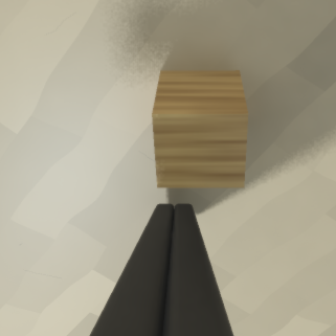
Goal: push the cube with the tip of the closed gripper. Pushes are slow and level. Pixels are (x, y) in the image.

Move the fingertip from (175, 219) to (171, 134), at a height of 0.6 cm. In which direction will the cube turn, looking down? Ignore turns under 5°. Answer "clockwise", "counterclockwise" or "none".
clockwise

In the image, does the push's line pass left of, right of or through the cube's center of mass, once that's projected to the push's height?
Left of it

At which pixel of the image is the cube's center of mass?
(200, 126)

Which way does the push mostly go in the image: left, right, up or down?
up
